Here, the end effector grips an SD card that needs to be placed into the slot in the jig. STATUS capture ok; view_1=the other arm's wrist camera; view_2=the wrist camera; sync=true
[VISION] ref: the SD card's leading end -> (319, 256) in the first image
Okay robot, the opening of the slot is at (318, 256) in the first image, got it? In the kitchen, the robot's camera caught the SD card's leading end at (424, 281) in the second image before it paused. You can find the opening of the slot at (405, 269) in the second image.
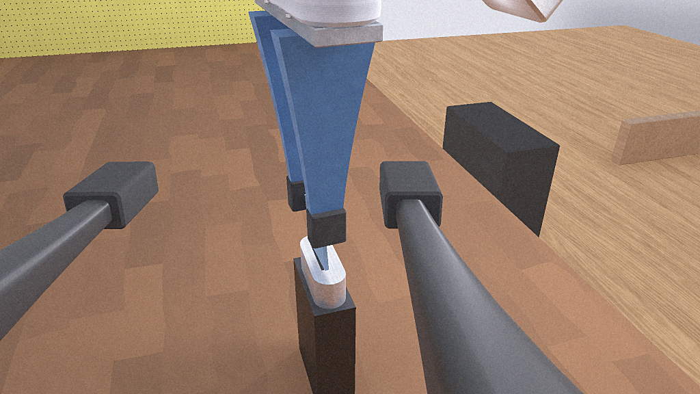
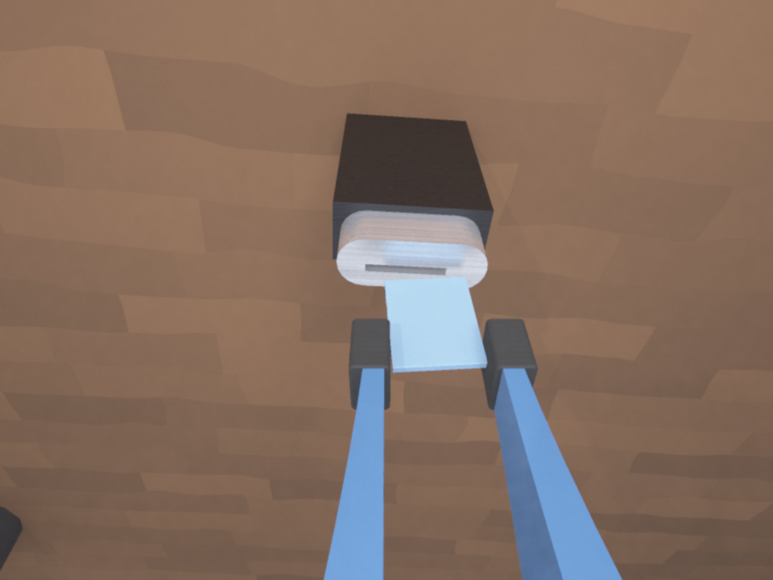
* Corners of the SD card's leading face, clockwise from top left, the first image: (310, 242), (314, 241), (329, 270), (325, 271)
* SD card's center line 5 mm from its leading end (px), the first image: (318, 248)
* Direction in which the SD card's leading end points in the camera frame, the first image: [0.05, 0.82, 0.58]
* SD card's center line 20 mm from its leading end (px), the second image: (433, 332)
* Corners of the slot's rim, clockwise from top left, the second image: (365, 263), (446, 268), (445, 275), (364, 271)
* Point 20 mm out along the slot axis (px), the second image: (407, 314)
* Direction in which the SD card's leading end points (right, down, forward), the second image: [-0.07, -0.70, 0.71]
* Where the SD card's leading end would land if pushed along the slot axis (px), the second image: (424, 272)
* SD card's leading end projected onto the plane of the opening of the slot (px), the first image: (319, 262)

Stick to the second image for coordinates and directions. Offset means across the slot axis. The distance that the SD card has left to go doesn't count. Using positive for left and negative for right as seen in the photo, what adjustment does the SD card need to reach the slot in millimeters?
+5.5 mm

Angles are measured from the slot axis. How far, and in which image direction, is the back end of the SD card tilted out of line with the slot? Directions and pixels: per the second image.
3° to the right

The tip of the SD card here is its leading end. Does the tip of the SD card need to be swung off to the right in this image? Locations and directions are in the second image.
Yes.

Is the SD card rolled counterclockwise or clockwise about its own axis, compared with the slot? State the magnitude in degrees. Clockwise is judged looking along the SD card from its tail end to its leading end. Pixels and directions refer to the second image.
4° counterclockwise

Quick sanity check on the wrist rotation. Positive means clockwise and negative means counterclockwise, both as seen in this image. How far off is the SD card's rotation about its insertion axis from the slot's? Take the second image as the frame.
-4°

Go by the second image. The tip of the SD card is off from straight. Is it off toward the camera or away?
toward

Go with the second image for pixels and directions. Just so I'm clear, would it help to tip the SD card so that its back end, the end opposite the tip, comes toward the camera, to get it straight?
Yes

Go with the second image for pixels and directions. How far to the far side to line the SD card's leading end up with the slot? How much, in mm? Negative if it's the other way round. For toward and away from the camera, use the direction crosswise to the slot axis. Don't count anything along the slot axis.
-1.4

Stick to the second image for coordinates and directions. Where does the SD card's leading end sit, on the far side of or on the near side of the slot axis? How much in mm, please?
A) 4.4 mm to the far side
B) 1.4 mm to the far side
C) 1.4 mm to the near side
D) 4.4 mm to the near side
B

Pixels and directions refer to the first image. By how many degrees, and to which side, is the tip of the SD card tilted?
3° to the right

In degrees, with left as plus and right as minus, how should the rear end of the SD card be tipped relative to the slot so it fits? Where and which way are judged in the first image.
-3°

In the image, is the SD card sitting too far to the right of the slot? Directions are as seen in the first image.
Yes

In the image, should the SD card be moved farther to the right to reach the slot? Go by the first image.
No
